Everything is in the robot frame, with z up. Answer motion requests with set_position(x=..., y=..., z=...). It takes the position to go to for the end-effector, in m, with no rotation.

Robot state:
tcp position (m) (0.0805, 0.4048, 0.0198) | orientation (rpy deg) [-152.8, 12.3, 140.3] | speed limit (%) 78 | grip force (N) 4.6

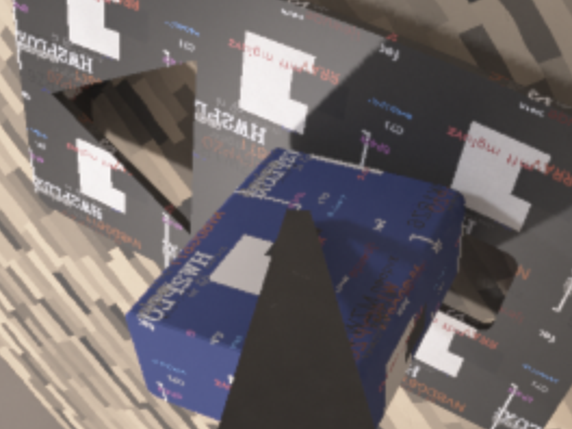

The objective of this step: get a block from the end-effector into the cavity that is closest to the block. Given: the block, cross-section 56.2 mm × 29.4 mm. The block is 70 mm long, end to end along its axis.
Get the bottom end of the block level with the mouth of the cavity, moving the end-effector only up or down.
set_position(x=0.0805, y=0.4048, z=0.0159)

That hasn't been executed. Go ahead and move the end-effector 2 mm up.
set_position(x=0.0805, y=0.4048, z=0.0218)
